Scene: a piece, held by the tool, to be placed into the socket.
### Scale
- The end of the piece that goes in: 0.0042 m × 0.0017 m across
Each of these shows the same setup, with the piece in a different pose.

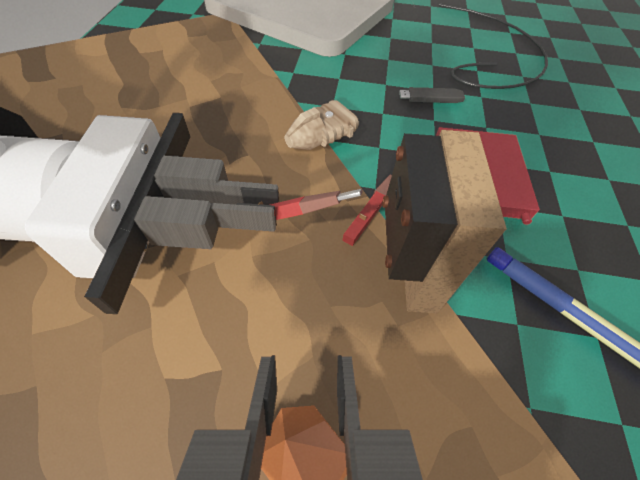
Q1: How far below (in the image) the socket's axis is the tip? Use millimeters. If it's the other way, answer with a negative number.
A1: 0.6
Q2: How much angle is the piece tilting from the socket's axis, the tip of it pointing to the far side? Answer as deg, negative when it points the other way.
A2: -25
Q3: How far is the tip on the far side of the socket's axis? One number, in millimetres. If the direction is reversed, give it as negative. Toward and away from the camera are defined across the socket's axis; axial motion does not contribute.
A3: 9.4
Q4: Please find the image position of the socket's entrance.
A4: [396, 193]
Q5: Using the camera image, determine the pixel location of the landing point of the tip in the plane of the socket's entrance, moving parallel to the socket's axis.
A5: [391, 194]

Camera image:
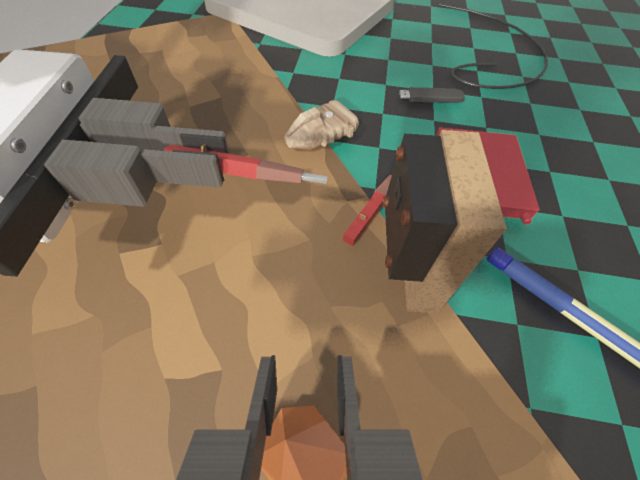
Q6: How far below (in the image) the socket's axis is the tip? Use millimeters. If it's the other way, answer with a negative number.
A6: -3.1
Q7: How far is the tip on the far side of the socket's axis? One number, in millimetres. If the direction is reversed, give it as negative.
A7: 3.6
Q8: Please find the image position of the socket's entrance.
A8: [396, 193]
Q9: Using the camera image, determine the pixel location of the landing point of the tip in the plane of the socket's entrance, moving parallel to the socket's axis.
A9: [395, 185]

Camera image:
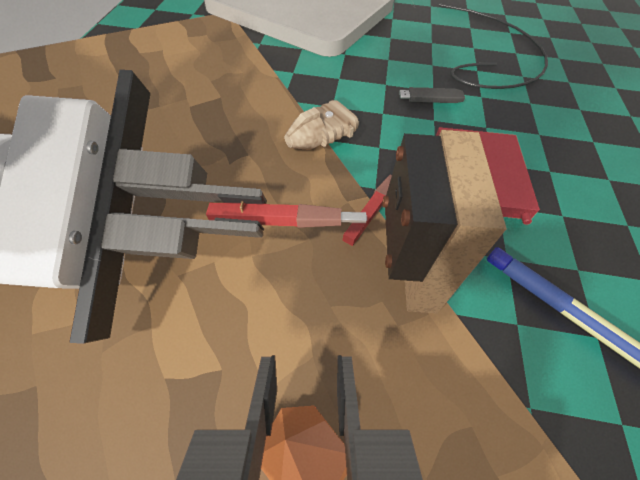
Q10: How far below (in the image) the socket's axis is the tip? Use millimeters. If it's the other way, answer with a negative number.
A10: 10.5
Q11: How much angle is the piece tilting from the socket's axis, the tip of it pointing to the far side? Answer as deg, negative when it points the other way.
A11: -3
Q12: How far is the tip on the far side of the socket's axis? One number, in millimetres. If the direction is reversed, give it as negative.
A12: 2.7
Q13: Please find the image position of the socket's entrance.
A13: [396, 193]
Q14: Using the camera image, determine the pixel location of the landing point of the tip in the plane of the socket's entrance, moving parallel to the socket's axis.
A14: [392, 219]
